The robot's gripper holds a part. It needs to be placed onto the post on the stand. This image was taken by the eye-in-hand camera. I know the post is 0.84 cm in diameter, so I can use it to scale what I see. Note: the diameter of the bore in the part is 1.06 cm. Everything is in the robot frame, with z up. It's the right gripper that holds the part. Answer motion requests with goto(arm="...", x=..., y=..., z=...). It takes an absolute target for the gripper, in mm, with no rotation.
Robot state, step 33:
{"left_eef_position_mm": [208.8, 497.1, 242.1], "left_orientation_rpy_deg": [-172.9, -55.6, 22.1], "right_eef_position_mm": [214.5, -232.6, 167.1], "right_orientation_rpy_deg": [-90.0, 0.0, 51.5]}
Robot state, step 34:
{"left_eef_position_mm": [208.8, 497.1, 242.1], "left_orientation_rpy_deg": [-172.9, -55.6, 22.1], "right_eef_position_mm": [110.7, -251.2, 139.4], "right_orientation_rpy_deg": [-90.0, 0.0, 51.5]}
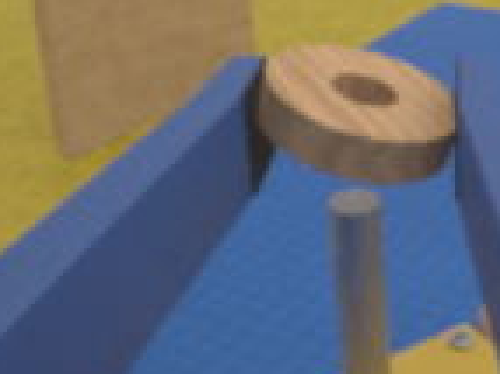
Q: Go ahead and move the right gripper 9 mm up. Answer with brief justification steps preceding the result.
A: Now at [110.7, -251.2, 139.4]
Move by [0.0, 0.0, 9.0]
x: 110.7 + 0.0 = 110.7
y: -251.2 + 0.0 = -251.2
z: 139.4 + 9.0 = 148.4
Final answer: goto(arm="right", x=110.7, y=-251.2, z=148.4)
